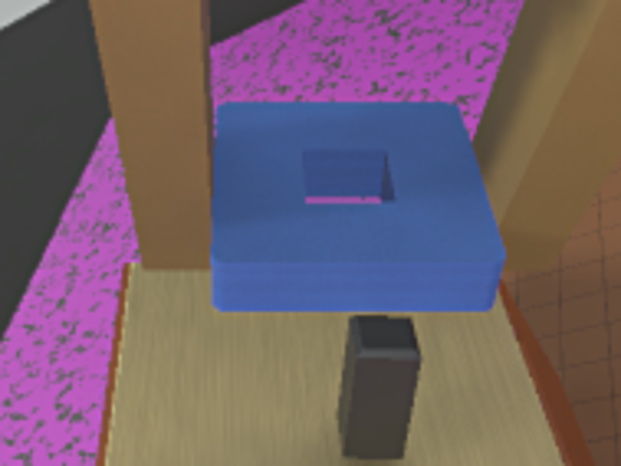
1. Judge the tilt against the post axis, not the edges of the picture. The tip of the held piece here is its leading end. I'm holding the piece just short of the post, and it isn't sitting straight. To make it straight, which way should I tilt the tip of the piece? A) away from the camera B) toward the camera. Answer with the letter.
B
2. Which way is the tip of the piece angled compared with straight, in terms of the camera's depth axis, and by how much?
Away from the camera, 6°
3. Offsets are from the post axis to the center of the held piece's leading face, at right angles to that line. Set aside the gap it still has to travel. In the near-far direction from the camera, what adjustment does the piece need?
Move it farther from the camera.
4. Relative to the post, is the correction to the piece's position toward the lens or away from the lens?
Away from the lens
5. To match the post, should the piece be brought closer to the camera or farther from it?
Farther
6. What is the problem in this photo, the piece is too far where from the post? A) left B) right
A
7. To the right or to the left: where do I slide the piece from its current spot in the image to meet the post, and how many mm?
To the right, 11 mm
